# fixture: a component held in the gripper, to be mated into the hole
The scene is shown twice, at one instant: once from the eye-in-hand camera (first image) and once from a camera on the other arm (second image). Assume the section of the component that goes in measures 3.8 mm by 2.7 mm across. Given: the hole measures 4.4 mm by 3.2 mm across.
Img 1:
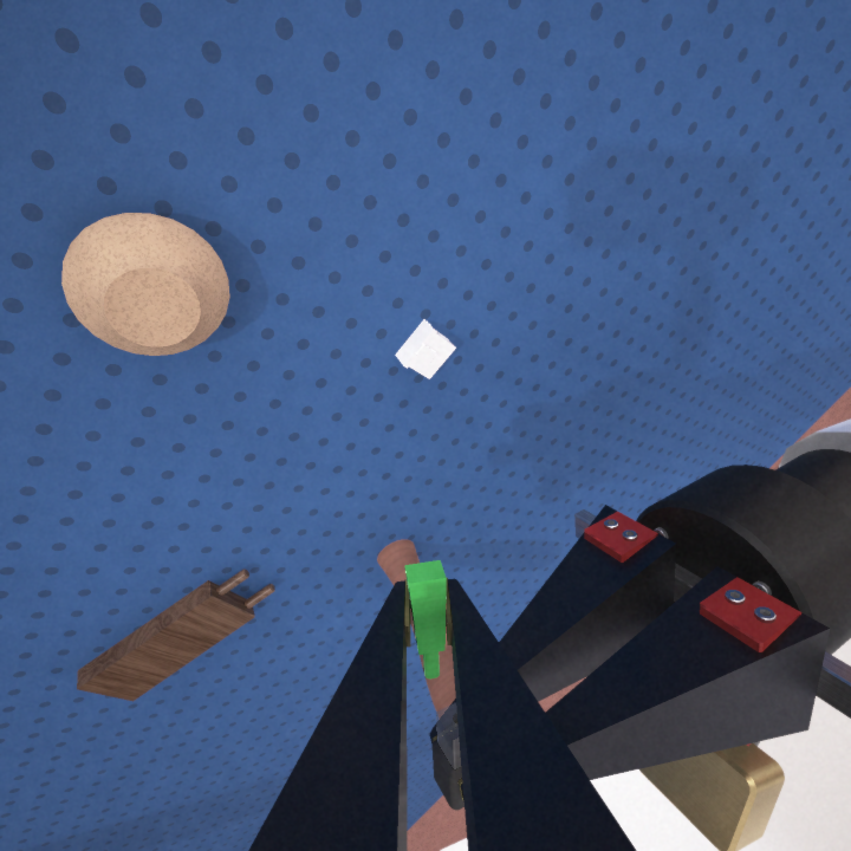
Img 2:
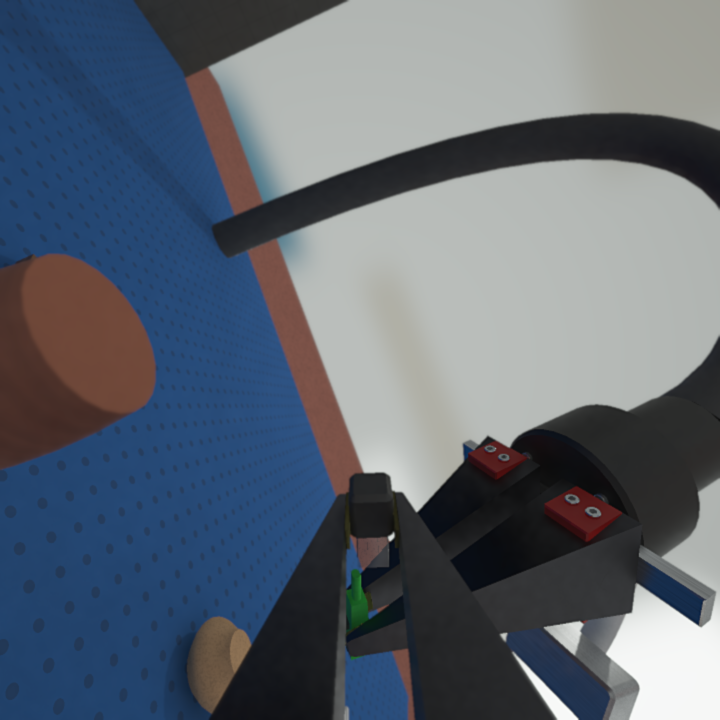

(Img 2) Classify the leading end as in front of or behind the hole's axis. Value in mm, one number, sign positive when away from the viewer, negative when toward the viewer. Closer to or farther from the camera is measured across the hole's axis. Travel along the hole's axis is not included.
5
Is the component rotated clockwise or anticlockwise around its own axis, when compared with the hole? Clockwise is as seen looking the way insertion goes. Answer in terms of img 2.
Clockwise
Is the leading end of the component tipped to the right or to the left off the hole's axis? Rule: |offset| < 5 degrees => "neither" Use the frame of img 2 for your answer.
neither
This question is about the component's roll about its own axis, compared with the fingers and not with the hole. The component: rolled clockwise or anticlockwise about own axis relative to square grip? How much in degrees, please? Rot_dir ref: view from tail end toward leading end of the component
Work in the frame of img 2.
Anticlockwise, 8 degrees
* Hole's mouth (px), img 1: (461, 717)
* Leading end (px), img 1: (432, 674)
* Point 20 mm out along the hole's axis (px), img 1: (459, 655)
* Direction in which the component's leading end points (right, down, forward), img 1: [0.06, 0.94, 0.33]
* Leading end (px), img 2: (355, 573)
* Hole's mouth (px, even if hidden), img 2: (372, 554)
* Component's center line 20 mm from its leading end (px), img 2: (356, 622)
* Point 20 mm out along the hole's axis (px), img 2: (375, 606)
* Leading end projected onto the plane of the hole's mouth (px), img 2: (354, 543)
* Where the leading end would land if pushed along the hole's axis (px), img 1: (434, 708)
